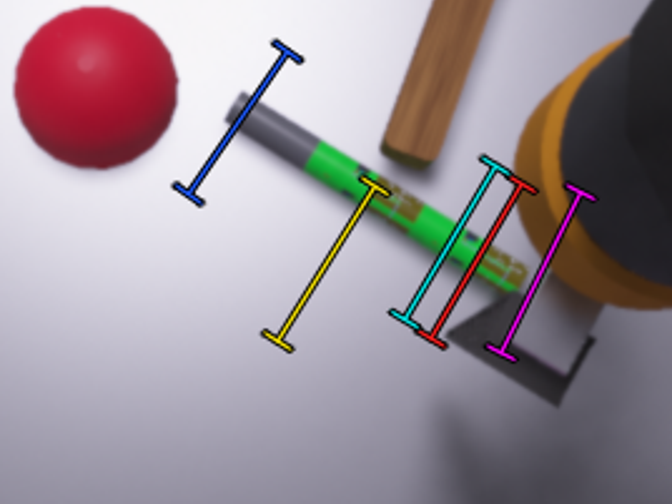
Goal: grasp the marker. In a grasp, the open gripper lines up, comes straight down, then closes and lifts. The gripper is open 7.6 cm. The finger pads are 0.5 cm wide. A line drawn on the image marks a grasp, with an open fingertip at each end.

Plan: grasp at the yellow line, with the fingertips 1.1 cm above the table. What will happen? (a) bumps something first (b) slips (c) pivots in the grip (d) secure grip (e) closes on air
a
